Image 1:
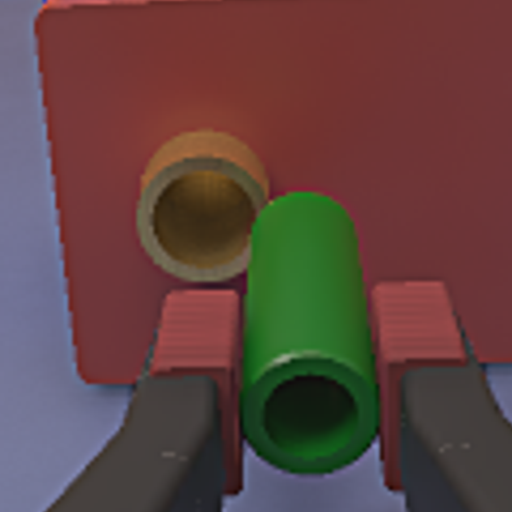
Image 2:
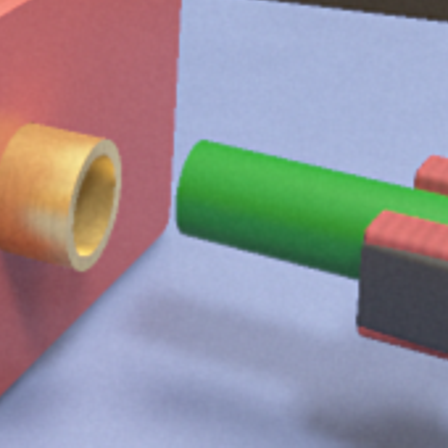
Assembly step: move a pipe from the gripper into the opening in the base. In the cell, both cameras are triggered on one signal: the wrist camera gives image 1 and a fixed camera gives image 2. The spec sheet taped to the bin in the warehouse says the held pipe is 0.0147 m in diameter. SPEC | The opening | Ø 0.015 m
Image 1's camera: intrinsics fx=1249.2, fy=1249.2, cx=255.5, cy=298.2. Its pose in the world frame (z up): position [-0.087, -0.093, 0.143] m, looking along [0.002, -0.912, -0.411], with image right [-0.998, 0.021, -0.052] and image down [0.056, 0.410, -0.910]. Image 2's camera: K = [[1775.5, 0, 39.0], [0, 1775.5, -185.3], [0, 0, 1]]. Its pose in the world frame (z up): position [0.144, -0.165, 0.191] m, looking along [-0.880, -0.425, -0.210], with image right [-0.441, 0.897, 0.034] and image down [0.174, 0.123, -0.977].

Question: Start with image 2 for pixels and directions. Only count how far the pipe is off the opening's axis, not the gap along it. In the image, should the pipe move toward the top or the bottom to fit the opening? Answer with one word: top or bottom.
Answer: bottom

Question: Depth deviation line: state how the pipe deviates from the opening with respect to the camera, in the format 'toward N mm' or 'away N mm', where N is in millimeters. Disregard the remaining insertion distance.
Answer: away 12.5 mm

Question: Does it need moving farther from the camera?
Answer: No.

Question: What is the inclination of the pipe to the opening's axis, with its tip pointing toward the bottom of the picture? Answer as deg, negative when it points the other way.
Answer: -1

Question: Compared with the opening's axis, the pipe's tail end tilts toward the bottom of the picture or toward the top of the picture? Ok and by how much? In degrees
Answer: Down, 1°

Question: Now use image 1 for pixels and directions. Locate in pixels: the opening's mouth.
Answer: (204, 220)

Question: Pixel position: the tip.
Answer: (303, 242)

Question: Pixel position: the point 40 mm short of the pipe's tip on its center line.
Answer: (308, 381)

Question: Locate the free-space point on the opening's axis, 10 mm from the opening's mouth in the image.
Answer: (202, 246)

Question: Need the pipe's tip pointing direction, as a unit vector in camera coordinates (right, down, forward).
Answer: [0.02, -0.41, 0.91]

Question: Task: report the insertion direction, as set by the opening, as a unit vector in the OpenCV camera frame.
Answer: [-0.02, -0.41, 0.91]

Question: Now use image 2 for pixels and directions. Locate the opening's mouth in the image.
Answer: (94, 204)

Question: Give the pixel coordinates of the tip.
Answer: (194, 187)

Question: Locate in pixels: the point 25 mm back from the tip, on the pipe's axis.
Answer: (352, 226)

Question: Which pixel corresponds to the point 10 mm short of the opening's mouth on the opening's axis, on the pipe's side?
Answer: (157, 219)

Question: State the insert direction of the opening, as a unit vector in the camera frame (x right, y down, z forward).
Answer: [-0.90, -0.12, 0.43]

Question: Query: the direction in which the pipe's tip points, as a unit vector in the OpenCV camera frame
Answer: [-0.88, -0.13, 0.46]

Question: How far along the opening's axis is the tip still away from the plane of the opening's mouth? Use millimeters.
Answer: 10.4 mm

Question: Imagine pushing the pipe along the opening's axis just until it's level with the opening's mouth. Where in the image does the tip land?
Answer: (131, 173)

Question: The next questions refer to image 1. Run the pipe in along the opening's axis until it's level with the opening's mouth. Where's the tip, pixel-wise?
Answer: (299, 216)
